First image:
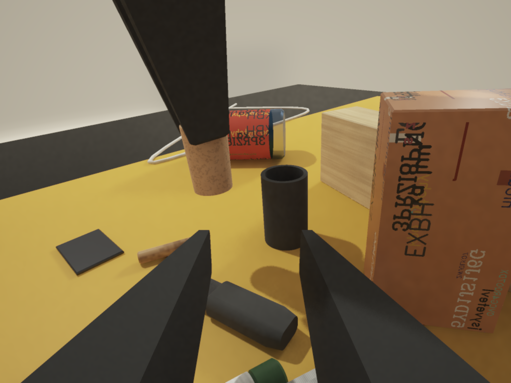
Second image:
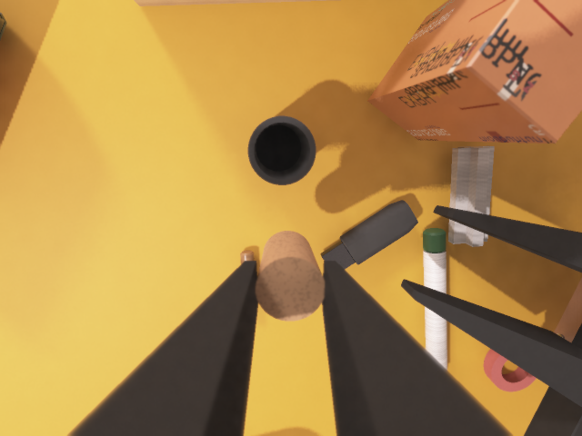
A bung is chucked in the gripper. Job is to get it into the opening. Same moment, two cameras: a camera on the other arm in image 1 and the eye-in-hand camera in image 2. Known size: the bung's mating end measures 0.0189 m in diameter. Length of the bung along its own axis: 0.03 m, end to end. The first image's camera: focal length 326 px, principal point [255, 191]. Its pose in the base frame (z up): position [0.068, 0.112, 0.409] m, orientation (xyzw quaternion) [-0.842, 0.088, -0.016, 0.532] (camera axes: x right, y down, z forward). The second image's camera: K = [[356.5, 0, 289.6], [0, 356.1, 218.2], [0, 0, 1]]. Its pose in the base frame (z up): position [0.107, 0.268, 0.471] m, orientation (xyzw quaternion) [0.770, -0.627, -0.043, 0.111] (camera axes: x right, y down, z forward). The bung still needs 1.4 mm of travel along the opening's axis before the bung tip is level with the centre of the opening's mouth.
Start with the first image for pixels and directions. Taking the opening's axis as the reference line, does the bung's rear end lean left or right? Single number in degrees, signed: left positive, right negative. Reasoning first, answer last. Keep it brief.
Tip at [213, 187]
20 mm back along its center line: [206, 146]
If it were straight, that would be at [207, 146]
The difference has a component of 1.4 px left
At about 2.29 px/mm, that's 1.4 / 2.29 = 0.6 mm
Its rear end leans asin(0.6 / 20) = 2° that way, so its tip points right
Answer: 2
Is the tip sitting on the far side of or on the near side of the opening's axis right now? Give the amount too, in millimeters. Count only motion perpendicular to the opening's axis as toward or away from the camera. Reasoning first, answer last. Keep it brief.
Tip at [213, 187], opening at [284, 173]
Gap along the axis ≈ 1.4 mm
Pushed straight in, it lands at [213, 190]
Its miss has a component of 11.5 px to the near side
Scale that way ≈ 0.84 px/mm
Offset = 11.5 / 0.84 = 13.7 mm
Answer: near side, 13.7 mm
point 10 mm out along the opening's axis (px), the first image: [283, 154]
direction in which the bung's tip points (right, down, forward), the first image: [0.10, 0.91, 0.41]
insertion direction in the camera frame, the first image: [0.07, 0.90, 0.43]
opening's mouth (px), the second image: [282, 151]
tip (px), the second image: [287, 253]
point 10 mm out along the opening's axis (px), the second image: [283, 152]
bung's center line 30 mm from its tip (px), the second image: [290, 289]
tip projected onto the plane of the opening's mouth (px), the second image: [287, 252]
